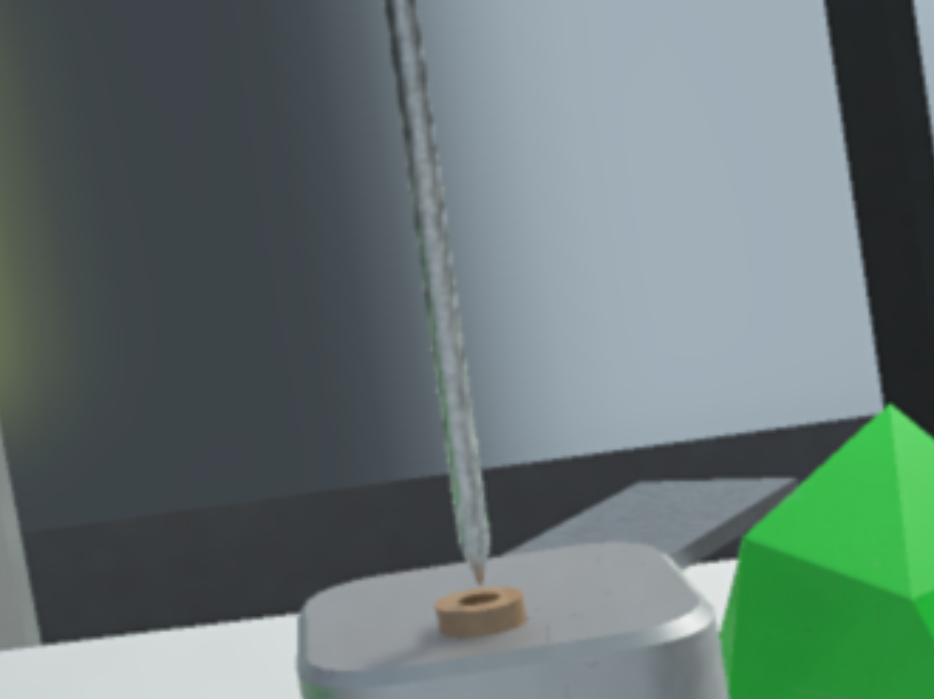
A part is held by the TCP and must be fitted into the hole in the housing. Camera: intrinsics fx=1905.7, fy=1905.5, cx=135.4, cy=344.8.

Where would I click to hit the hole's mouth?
(478, 599)
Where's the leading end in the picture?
(480, 584)
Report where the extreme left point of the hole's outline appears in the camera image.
(457, 602)
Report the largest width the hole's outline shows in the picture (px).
44
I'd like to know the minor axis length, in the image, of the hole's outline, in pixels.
11
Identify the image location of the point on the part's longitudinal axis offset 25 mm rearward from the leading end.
(451, 370)
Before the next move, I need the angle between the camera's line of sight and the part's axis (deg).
67.7
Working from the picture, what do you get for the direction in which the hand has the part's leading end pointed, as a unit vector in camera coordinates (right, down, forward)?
[0.17, 0.96, 0.24]
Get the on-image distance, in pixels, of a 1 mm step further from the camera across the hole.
2.2
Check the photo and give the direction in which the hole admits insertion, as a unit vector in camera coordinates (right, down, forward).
[0.18, 0.98, 0.09]
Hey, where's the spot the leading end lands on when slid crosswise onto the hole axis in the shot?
(476, 584)
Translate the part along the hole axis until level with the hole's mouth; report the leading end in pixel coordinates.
(482, 598)
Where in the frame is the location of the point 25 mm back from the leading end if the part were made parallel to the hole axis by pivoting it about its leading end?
(443, 364)
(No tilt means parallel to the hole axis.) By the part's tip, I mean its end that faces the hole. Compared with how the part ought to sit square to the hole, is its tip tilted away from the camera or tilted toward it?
Away from the camera
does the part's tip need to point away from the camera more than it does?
no
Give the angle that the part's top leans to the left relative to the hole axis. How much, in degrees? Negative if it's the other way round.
-1.6
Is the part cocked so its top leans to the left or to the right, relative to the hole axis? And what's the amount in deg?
1.6 degrees right
